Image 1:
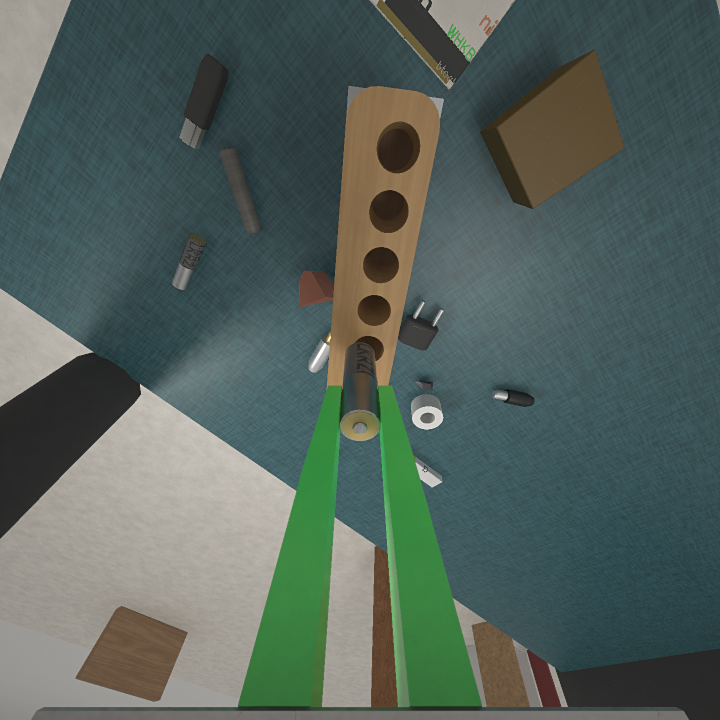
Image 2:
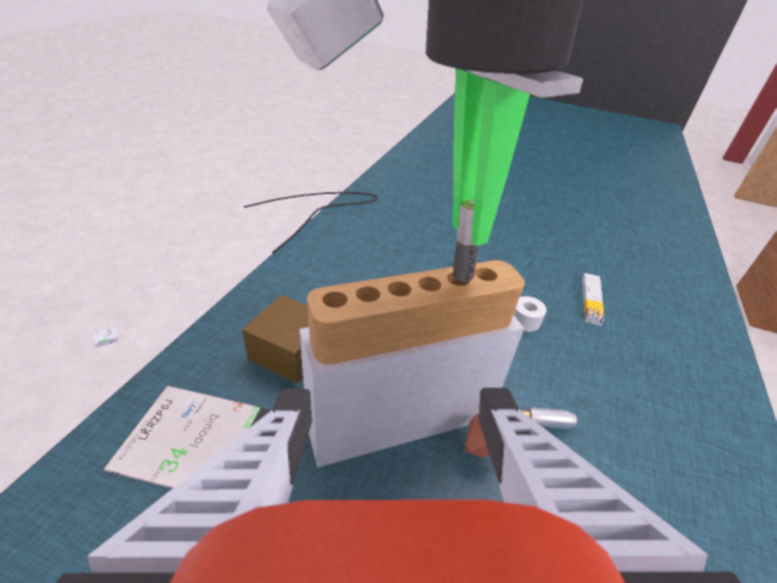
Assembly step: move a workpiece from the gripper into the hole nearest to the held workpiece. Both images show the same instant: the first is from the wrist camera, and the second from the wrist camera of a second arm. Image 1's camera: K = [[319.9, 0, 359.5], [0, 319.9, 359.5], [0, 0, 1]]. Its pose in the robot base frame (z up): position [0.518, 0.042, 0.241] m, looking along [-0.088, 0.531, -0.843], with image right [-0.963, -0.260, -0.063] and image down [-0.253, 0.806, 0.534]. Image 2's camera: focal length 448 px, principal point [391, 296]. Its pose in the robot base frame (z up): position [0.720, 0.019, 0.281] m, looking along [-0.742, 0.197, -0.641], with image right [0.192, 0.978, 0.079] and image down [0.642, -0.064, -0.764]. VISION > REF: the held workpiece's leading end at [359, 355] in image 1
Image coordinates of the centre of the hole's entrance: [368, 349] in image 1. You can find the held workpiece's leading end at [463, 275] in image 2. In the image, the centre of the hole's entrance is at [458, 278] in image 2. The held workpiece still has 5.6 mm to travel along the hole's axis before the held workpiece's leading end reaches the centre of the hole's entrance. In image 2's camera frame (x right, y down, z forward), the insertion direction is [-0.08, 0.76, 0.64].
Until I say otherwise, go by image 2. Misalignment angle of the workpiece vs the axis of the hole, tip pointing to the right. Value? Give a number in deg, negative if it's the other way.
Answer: +4
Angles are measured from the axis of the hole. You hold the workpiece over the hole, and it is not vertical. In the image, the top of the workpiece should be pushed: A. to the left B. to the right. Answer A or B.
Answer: B
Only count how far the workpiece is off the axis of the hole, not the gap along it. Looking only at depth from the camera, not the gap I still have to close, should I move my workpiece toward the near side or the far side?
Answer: Toward the far side.
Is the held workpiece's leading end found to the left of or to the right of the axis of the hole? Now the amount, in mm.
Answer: 2.4 mm right
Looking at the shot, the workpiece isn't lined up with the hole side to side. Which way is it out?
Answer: Right
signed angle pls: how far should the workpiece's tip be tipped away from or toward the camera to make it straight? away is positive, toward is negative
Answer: +2°
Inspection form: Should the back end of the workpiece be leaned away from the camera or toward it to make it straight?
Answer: The back end should be leaned 2° toward the camera.
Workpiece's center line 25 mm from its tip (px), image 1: [359, 385]
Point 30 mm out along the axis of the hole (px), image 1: [365, 386]
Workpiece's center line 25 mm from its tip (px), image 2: [467, 241]
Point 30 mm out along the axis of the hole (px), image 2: [467, 240]
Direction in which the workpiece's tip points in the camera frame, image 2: [-0.02, 0.79, 0.61]
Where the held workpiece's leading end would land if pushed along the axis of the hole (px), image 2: [461, 282]
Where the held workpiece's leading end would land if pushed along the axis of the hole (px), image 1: [360, 349]
